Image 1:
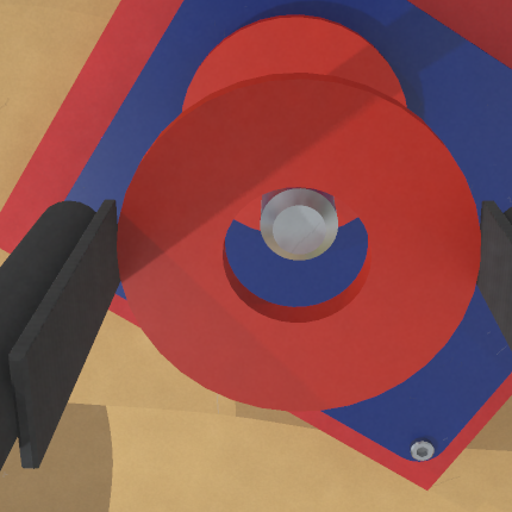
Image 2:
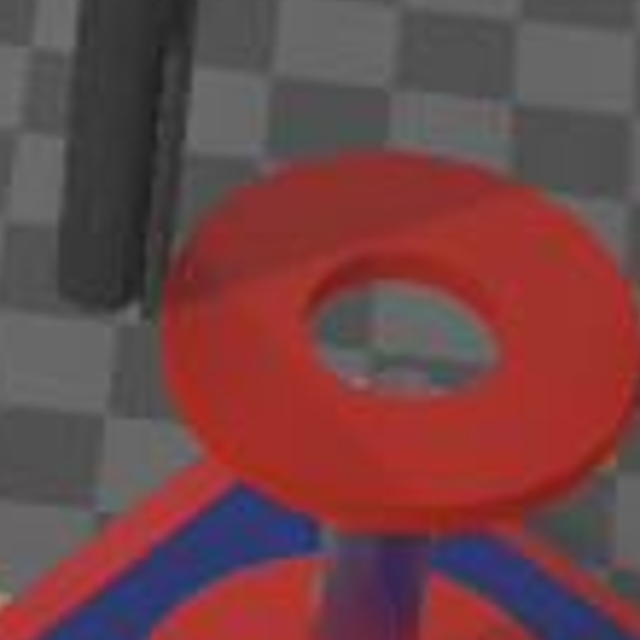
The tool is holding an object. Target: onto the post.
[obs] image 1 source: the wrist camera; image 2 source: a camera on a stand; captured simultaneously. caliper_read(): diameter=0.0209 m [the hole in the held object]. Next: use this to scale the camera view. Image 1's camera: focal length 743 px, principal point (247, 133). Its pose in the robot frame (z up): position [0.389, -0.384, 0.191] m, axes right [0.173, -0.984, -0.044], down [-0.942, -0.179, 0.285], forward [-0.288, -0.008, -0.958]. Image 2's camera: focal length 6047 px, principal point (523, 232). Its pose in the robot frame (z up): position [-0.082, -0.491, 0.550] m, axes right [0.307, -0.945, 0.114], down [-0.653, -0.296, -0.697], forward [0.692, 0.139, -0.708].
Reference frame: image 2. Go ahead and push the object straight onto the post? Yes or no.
Yes. It's lined up and straight, so push it straight on.
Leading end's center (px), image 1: (296, 243)
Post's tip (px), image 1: (299, 230)
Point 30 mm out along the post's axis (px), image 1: (305, 336)
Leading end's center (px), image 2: (399, 353)
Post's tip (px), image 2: (398, 397)
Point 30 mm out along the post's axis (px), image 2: (427, 198)
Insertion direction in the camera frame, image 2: [-0.11, 0.70, 0.71]
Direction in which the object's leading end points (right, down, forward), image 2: [-0.11, 0.70, 0.71]
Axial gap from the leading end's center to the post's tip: 6.1 mm
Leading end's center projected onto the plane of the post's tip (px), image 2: (393, 392)
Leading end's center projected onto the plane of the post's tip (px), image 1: (295, 226)
